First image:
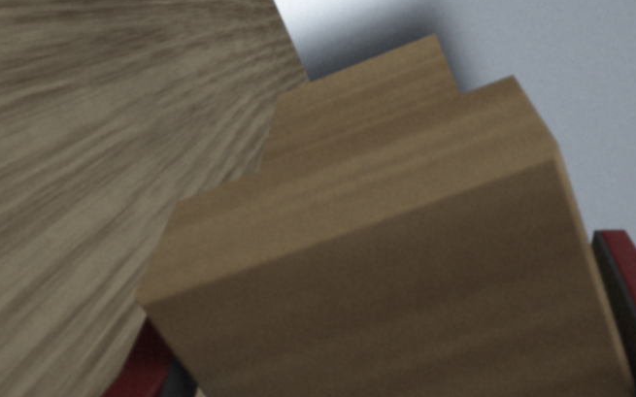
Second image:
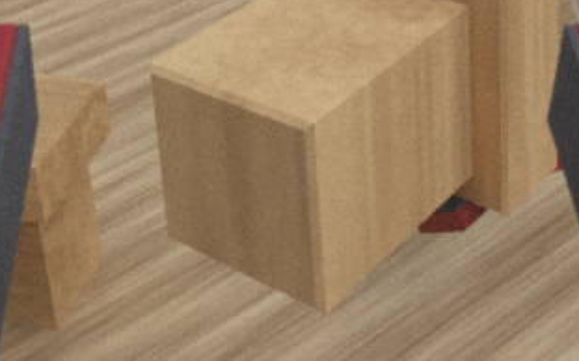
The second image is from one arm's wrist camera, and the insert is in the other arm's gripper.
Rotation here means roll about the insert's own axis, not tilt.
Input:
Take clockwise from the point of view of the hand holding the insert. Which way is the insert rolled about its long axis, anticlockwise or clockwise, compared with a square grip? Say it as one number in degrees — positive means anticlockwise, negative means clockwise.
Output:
22
